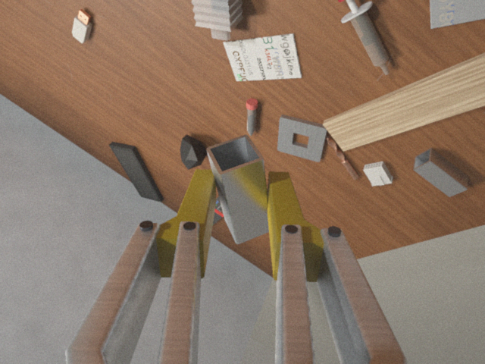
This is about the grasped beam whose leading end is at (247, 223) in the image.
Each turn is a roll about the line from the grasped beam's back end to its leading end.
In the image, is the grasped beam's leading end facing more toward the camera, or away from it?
away
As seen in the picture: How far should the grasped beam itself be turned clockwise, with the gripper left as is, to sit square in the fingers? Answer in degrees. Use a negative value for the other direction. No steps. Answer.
22
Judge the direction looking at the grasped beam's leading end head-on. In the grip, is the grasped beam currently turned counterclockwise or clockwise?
clockwise
